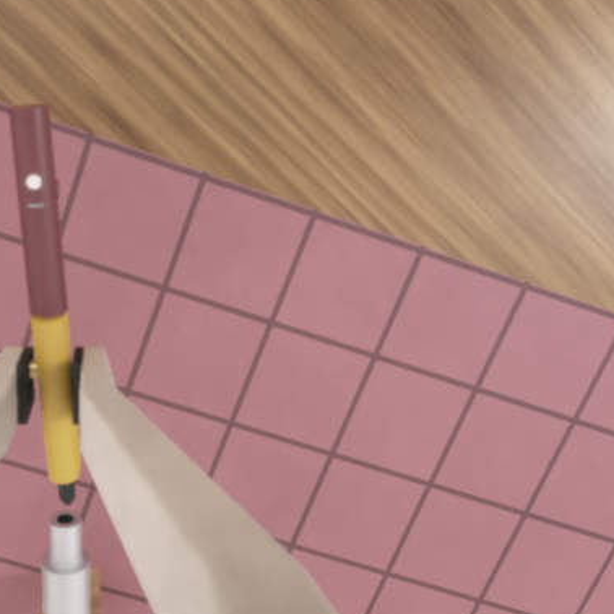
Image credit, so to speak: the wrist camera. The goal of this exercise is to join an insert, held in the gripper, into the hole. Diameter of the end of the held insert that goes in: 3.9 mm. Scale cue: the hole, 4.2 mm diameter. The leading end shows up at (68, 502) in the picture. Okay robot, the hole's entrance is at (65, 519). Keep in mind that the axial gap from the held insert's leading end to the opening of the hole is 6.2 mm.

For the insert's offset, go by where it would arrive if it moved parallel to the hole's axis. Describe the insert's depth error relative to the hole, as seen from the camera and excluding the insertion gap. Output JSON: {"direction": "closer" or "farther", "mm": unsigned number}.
{"direction": "closer", "mm": 3}

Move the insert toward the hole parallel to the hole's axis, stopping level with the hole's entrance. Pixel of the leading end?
(68, 526)

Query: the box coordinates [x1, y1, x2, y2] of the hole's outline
[56, 514, 74, 524]

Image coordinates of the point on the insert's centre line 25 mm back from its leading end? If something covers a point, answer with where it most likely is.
(58, 410)

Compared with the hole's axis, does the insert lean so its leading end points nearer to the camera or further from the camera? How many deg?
11° further

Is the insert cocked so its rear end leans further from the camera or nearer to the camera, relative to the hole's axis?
nearer

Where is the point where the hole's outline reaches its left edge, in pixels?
(56, 519)

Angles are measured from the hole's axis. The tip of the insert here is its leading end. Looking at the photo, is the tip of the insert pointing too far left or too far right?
It's pointing too far right.

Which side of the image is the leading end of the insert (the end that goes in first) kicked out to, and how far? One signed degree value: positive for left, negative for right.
-4°

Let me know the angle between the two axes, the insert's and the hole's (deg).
11
